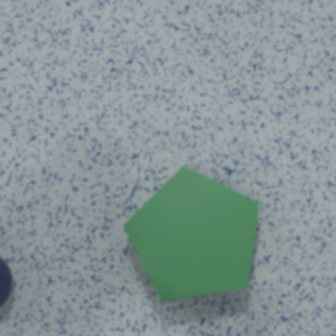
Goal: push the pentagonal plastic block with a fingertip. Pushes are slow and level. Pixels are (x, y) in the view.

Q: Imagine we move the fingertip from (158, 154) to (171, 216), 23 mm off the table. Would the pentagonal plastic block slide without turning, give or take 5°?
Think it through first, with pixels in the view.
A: In the view, it goes mostly down.
The center of mass is at (195, 238).
The push's line passes left of the center of mass.
Pushing down, left of the center of mass, turns it counterclockwise.
Answer: No
